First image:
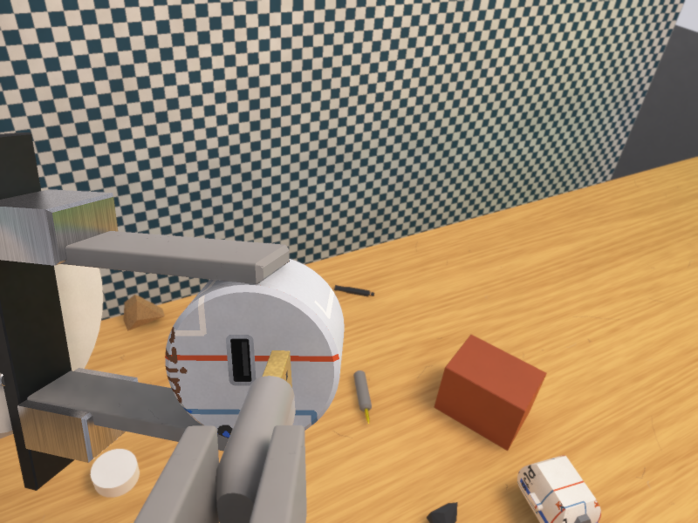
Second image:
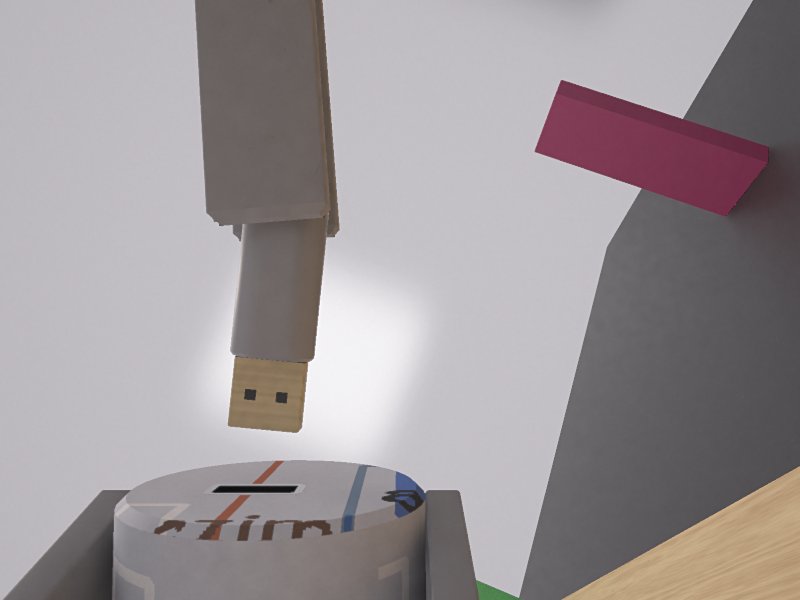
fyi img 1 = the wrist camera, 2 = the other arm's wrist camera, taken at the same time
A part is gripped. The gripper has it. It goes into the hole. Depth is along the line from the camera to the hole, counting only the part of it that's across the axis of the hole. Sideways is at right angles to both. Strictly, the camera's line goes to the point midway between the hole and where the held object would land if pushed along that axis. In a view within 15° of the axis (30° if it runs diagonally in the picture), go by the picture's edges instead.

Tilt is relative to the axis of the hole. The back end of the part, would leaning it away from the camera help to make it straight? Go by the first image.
No

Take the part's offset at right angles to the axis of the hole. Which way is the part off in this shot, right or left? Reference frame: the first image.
It's off to the right.

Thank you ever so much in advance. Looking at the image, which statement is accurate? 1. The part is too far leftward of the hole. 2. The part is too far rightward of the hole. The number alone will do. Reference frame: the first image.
2

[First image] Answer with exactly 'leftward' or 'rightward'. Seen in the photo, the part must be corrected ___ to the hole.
leftward

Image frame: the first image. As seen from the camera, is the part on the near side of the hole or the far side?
near

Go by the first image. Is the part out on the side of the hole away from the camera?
No

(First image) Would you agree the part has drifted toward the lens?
Yes
